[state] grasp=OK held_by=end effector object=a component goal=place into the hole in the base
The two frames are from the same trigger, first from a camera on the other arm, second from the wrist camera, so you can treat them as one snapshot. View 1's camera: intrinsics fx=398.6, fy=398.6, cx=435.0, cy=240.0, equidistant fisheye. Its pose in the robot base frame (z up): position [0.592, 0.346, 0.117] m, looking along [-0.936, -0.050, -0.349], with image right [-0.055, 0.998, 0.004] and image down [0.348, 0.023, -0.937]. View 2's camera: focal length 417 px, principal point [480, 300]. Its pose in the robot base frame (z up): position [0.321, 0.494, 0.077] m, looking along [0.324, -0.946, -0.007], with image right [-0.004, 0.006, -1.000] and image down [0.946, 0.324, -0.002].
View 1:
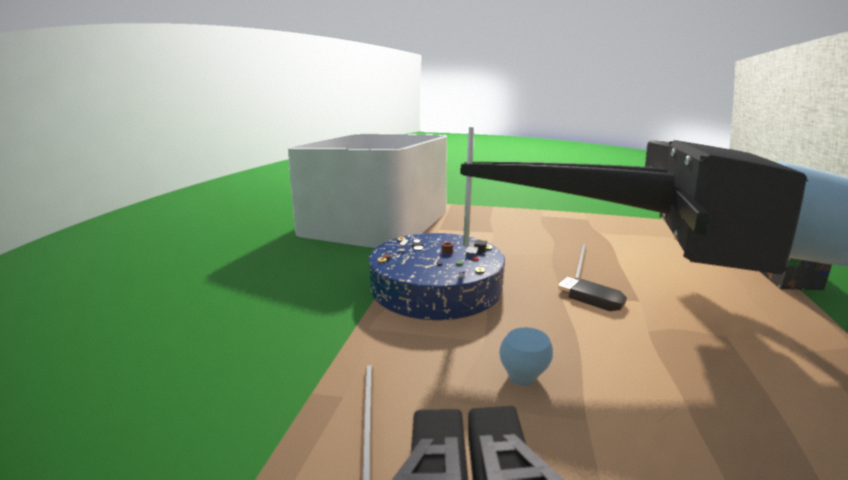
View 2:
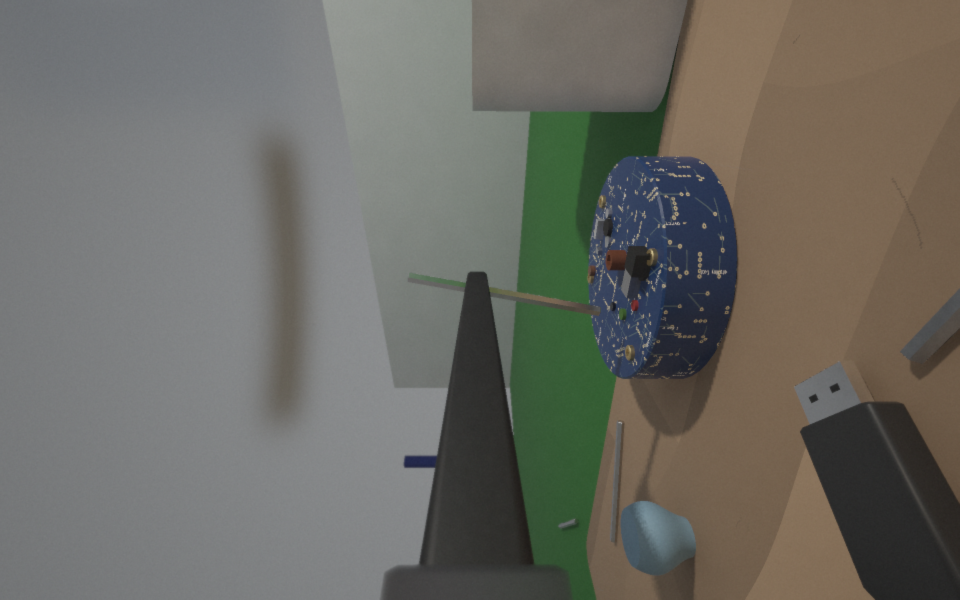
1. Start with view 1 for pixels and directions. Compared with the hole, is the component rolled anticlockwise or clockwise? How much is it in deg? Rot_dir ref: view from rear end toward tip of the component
Unclear from this view: probably between 13 deg clockwise and 26 deg anticlockwise. I'd look again from closer, or from another side.
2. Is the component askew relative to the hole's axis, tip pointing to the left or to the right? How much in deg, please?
1 deg left
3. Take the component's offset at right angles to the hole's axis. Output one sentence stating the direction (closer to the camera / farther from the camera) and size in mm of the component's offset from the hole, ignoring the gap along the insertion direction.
The component is 16.3 mm closer to the camera.
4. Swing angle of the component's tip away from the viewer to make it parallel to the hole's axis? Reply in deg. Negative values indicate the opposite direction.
11
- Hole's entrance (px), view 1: [447, 243]
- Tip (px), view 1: [465, 246]
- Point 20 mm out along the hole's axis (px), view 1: [448, 213]
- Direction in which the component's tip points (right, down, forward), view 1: [-0.04, 0.99, 0.17]
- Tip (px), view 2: [599, 311]
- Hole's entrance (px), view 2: [608, 260]
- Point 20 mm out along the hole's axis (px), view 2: [555, 260]
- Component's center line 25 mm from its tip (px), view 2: [532, 299]
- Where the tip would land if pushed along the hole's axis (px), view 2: [613, 311]
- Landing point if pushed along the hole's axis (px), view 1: [465, 254]
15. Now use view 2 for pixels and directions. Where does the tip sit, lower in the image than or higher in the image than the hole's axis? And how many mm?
18.9 mm lower
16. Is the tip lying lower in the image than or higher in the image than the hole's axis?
Lower
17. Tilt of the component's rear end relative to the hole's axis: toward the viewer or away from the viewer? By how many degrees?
5 deg toward
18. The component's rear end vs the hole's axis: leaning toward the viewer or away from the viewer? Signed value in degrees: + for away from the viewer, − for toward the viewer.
-5
